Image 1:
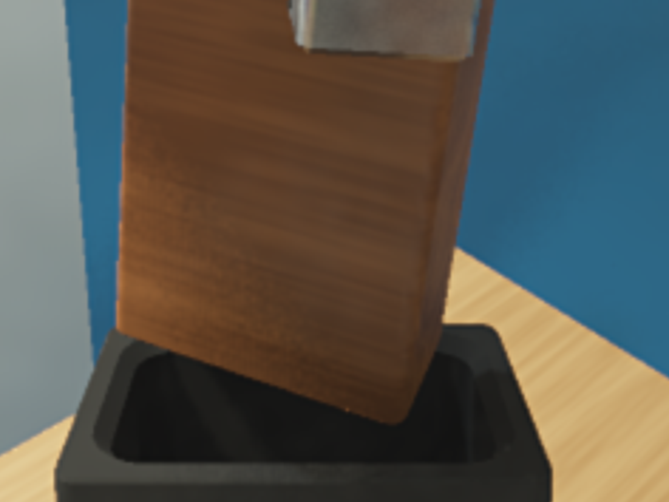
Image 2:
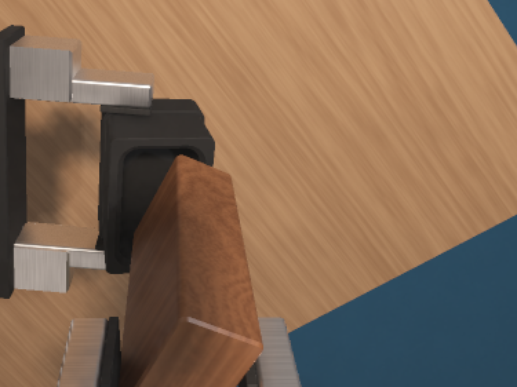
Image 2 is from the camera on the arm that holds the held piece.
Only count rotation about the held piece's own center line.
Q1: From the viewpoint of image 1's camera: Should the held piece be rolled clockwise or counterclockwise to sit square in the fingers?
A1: Counterclockwise
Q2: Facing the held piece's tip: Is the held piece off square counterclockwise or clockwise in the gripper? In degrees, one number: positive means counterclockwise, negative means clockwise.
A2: 26
